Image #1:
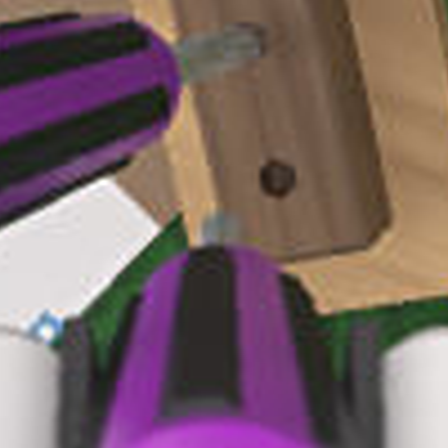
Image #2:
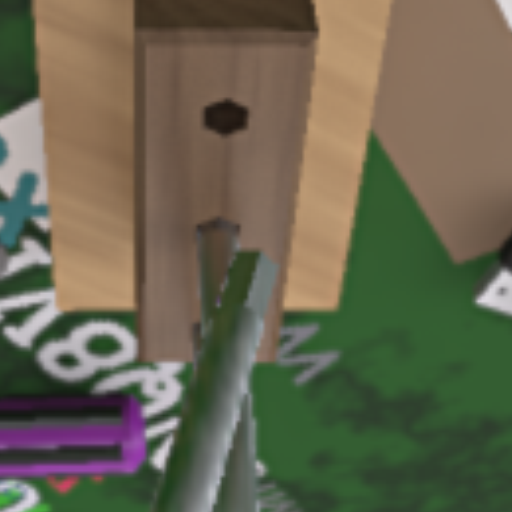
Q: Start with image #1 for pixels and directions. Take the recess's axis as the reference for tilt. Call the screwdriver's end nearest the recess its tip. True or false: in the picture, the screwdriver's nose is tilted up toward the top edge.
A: False

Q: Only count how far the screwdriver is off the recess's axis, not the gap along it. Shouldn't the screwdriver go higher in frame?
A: Yes

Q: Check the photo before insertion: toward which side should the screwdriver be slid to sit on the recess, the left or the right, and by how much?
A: The right, 1.4 mm

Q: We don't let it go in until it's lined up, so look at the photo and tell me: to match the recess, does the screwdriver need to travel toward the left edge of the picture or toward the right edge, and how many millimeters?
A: Toward the right edge, 1.4 mm

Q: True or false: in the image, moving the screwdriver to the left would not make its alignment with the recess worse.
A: False

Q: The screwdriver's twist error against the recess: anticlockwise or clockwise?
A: The twist error is clockwise.

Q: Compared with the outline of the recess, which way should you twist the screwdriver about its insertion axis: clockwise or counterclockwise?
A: Twist it counterclockwise.

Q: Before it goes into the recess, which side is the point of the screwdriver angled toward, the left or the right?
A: It's angled toward the left.

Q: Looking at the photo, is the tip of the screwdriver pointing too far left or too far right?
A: It's pointing too far left.

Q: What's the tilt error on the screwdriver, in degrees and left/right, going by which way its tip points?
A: 15° left
